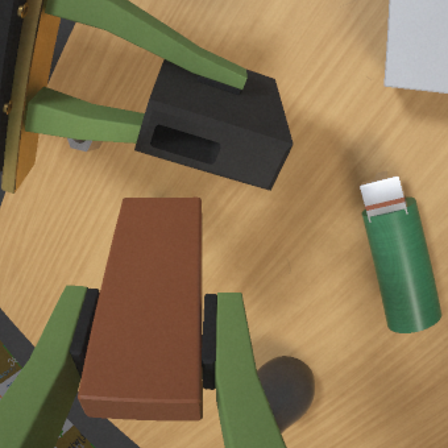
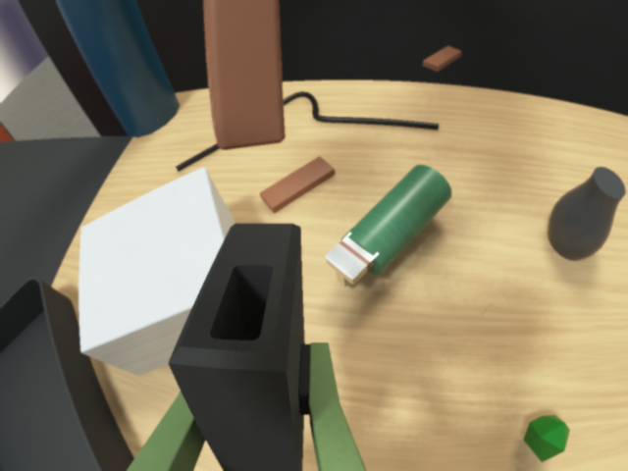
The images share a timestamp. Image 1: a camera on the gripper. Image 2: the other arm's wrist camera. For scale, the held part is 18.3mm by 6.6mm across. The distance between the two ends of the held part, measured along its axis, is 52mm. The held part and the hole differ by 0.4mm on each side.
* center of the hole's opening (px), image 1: (185, 145)
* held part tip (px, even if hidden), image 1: (162, 208)
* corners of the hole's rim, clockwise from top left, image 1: (156, 123), (222, 143), (213, 165), (149, 146)
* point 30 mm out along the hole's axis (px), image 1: (176, 210)
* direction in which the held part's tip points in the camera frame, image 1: [-0.05, -0.47, 0.88]
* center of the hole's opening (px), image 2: (244, 297)
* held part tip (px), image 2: (242, 133)
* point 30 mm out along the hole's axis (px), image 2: (222, 105)
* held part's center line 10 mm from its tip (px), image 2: (236, 50)
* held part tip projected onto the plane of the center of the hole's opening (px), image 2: (260, 309)
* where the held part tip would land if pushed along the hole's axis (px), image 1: (173, 150)
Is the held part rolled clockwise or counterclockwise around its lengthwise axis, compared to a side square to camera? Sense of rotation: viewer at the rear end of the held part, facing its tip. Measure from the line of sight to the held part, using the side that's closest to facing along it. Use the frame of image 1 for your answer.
counterclockwise
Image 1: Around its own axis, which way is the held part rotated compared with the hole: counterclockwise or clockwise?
counterclockwise
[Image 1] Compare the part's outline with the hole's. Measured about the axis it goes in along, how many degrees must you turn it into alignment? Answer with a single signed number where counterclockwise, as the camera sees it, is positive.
-19 degrees
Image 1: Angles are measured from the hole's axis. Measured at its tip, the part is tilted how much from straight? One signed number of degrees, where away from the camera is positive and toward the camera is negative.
+2°
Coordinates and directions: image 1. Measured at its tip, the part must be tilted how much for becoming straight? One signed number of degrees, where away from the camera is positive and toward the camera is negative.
-2°
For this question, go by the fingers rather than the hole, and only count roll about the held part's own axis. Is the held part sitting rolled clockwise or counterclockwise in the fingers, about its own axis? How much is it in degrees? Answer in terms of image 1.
0°
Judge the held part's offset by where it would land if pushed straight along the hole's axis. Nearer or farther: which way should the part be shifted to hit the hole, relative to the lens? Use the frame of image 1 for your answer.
Nearer
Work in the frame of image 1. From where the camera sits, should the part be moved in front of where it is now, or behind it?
in front
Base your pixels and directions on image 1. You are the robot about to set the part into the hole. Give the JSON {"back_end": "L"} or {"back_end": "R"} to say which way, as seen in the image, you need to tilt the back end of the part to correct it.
{"back_end": "L"}
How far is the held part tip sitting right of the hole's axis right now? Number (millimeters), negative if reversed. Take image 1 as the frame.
-3
